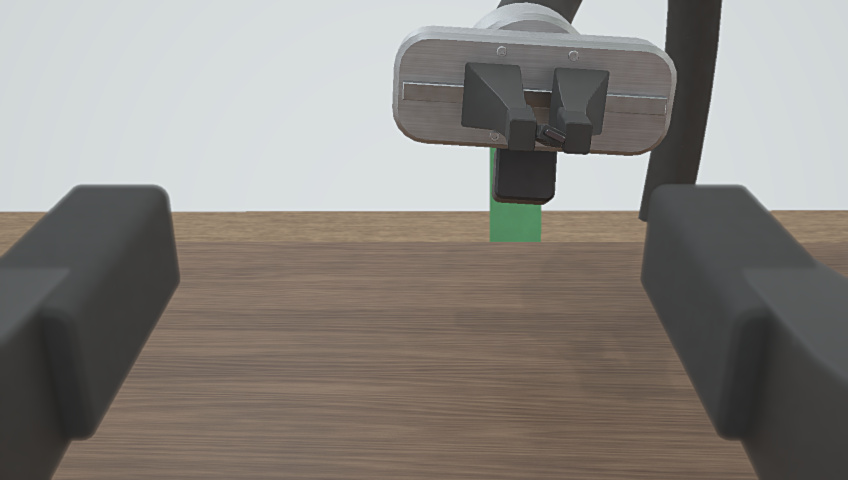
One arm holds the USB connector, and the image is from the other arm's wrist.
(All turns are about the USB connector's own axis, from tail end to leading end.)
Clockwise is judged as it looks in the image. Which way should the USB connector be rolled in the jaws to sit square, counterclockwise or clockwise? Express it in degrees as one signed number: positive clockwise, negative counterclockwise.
-23
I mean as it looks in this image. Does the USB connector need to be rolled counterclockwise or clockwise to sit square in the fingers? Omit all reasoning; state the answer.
counterclockwise
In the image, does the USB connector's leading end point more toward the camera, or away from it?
toward
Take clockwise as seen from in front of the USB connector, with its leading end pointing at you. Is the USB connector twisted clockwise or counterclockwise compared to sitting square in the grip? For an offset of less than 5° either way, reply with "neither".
clockwise
